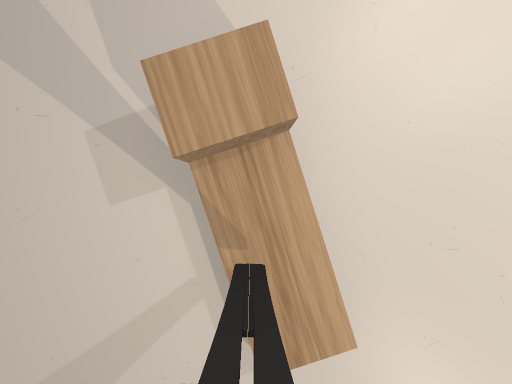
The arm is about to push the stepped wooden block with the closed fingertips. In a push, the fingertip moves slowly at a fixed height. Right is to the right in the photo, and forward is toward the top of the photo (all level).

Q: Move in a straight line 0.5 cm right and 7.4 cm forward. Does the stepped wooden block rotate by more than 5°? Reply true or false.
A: false

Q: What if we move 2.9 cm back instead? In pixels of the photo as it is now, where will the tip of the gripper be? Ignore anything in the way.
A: [249, 322]
